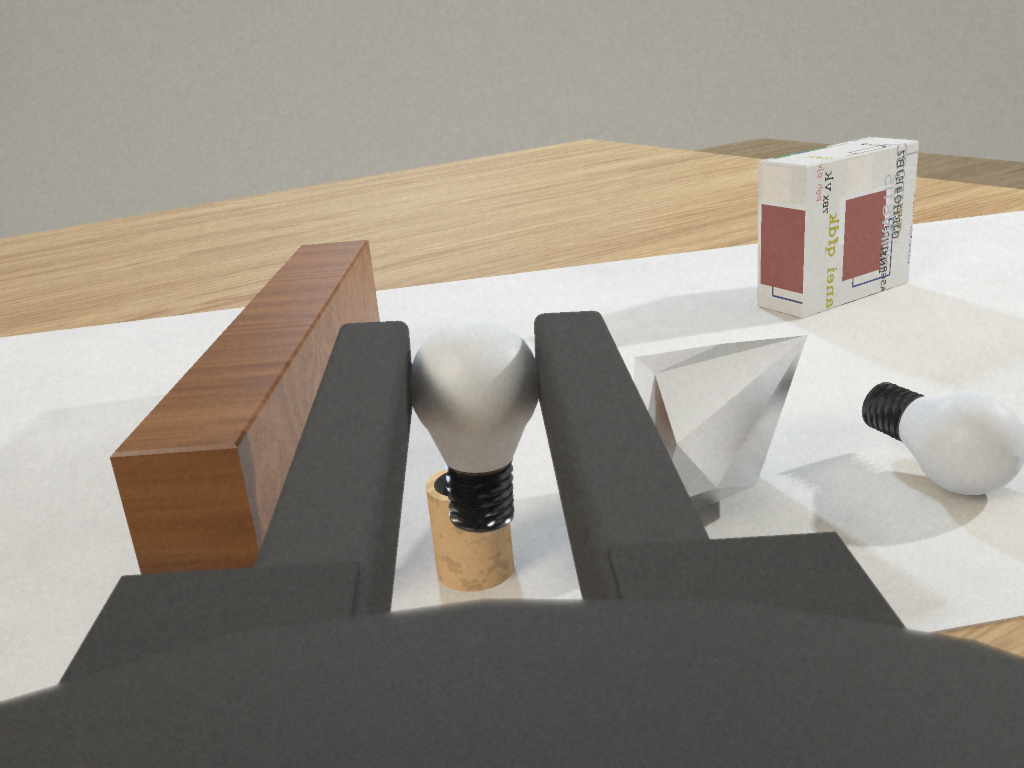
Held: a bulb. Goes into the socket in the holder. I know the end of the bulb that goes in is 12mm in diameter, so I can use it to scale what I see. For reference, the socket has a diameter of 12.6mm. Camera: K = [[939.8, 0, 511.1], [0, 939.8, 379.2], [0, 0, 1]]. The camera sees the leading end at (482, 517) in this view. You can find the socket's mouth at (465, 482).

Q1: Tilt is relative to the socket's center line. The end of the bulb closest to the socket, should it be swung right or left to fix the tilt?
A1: It should be swung right.
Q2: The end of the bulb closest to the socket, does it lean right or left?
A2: It leans left.
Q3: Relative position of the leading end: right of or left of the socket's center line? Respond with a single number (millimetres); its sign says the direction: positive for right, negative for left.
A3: 2
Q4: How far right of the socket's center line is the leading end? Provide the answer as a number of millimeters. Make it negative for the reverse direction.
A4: 2
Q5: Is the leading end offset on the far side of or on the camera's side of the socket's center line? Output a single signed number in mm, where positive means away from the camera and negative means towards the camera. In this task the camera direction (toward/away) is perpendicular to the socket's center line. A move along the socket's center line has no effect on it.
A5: -18
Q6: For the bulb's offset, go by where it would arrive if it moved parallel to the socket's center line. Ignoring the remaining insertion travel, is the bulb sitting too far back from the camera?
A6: No.
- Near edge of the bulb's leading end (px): (484, 533)
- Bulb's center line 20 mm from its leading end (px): (476, 414)
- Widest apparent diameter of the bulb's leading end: 64 px
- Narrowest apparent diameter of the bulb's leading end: 32 px
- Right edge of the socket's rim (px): (497, 478)
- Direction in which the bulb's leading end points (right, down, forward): [0.04, 0.93, 0.37]
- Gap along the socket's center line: 2 mm
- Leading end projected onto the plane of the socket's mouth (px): (483, 525)
